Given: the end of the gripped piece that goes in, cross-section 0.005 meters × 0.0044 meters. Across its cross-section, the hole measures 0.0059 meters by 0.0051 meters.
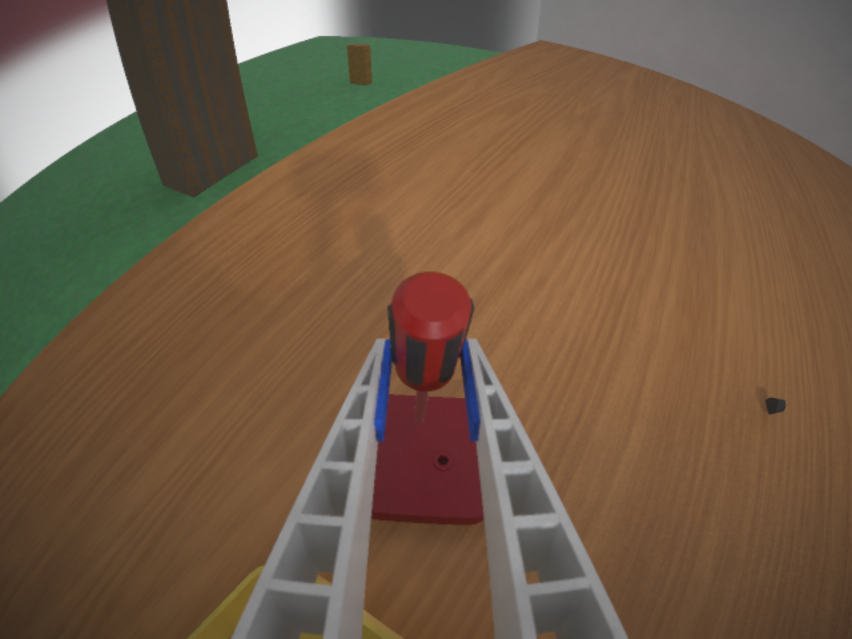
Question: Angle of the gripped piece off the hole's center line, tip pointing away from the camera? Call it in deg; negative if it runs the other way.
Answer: 11
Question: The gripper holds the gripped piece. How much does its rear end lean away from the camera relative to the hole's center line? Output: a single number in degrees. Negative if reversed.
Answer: -11
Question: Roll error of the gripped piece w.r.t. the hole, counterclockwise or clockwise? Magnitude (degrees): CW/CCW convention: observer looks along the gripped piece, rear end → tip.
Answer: Can't tell exactly from this view: probably between 26 degrees clockwise and 8 degrees counterclockwise. I'd look again from closer, or from another side.
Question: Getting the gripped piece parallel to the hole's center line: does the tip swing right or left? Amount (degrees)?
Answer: 3 degrees right
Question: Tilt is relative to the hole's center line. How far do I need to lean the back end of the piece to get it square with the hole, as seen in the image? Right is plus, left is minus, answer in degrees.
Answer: -3°
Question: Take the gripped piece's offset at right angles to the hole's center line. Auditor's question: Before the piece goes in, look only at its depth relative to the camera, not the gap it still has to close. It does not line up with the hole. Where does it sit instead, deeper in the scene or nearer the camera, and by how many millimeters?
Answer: Deeper in the scene, 15.0 mm
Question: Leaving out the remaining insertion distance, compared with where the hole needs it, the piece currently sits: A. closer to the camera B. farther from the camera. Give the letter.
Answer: B
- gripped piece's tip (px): (419, 420)
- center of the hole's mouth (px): (442, 460)
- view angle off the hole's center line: 22 degrees
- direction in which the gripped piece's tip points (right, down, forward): [-0.04, 0.49, 0.87]
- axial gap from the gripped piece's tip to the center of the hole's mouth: 13.9 mm
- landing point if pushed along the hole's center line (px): (419, 432)
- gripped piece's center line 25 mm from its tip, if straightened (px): (418, 393)
